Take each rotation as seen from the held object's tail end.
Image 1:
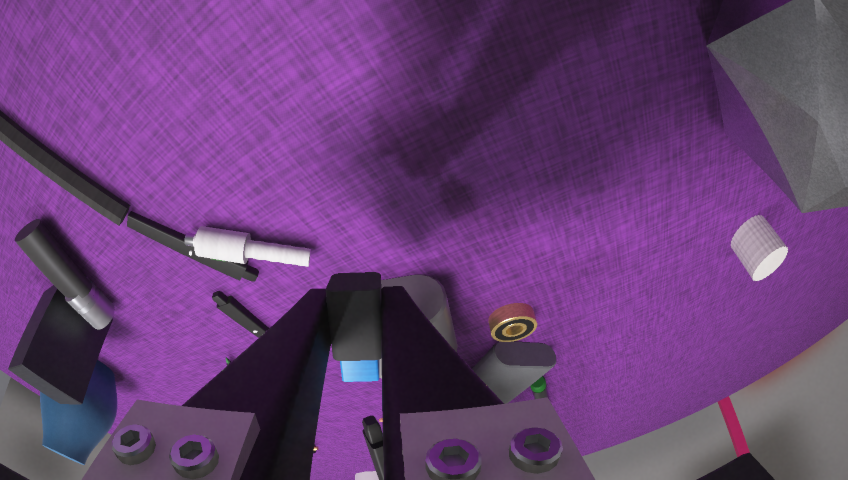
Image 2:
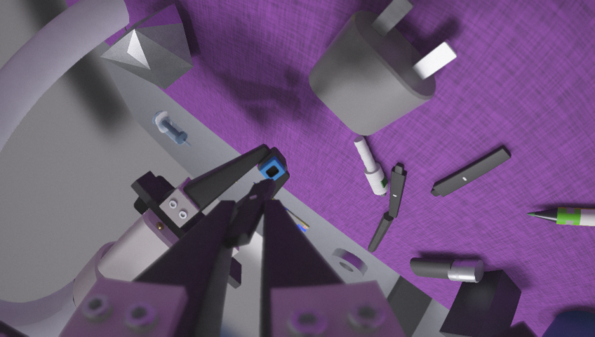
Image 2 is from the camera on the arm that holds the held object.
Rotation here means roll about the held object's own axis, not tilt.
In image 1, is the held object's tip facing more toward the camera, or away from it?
toward
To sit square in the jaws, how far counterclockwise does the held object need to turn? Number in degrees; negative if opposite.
-18
